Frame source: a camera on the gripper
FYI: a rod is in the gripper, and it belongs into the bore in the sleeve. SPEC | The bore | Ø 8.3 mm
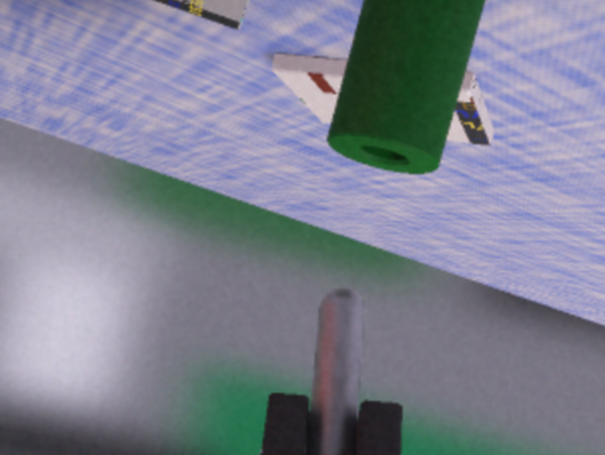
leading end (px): (344, 288)
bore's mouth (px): (381, 156)
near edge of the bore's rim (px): (383, 149)
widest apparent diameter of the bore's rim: 49 px
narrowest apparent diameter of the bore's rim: 12 px
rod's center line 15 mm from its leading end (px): (336, 379)
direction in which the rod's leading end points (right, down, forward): [0.09, -0.99, 0.13]
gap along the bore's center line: 23 mm
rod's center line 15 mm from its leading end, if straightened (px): (320, 376)
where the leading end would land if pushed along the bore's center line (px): (382, 146)

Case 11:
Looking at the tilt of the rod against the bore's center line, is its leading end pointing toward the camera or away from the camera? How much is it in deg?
away, 12°

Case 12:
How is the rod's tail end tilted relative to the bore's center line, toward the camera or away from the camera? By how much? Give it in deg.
toward, 12°

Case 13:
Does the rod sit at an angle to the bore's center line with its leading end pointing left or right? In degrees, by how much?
left, 10°

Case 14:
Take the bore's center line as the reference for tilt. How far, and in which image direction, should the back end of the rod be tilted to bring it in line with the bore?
10° to the left

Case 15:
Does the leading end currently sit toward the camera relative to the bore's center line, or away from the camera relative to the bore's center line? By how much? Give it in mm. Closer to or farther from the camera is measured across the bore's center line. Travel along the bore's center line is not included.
toward, 6 mm
